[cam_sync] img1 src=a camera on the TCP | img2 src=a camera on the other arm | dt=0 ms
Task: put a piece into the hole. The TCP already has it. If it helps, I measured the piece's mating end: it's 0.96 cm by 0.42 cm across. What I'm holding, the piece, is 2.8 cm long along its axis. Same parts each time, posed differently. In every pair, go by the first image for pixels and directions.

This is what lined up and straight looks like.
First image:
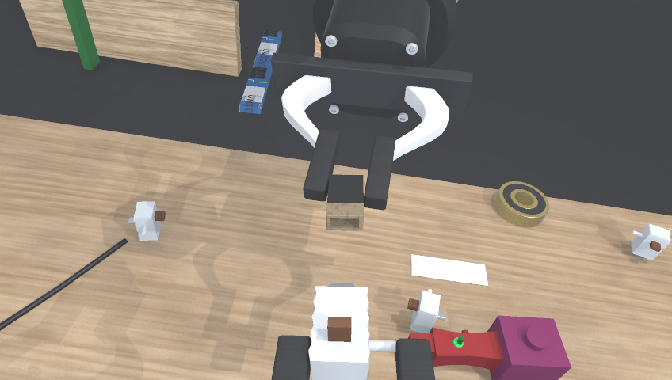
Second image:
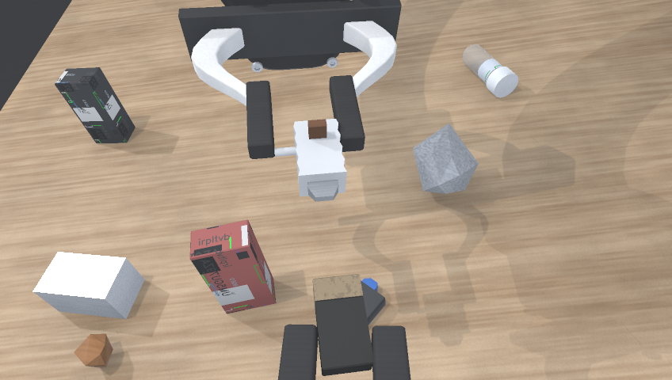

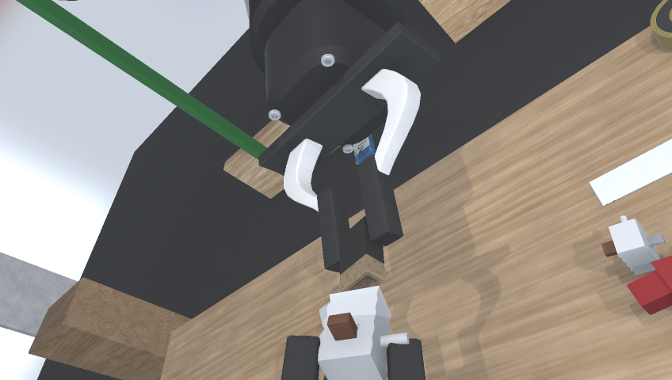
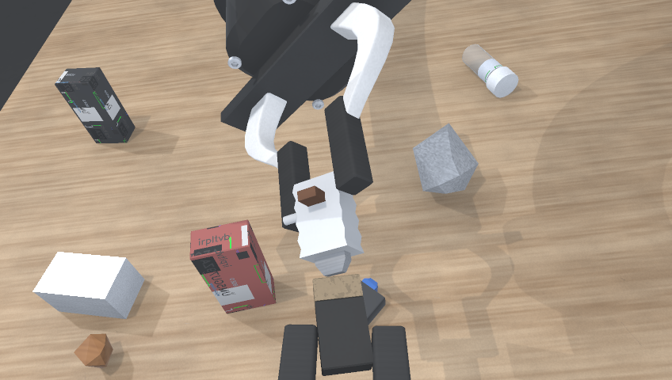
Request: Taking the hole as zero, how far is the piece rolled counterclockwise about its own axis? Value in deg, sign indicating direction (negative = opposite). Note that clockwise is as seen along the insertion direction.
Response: -30
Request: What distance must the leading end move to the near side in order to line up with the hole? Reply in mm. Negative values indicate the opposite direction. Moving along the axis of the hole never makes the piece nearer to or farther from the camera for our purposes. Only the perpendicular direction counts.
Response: 0
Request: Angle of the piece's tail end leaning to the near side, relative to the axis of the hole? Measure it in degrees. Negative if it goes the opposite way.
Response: +8
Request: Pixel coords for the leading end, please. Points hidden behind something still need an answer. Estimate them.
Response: [362, 291]
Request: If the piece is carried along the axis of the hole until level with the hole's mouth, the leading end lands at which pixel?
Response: [362, 286]
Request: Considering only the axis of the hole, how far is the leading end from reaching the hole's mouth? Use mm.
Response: 2 mm

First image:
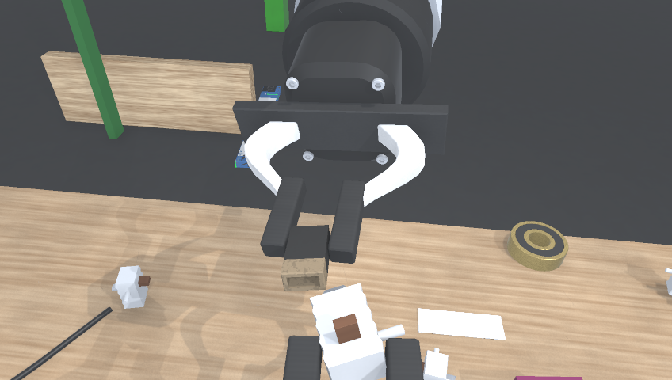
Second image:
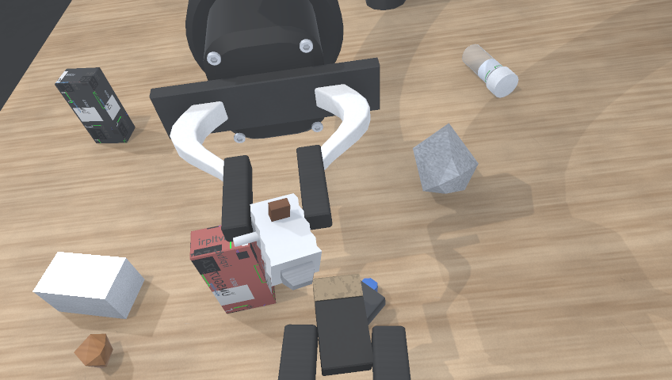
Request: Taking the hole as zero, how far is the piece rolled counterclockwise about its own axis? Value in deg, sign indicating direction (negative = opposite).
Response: +5
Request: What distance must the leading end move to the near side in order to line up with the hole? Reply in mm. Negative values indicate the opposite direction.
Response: +1
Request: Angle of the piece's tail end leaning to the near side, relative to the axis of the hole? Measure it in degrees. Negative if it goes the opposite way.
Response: 0
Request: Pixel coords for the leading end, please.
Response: [334, 290]
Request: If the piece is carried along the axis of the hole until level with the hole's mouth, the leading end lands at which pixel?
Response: [335, 288]
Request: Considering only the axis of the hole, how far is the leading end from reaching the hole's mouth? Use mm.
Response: 1 mm
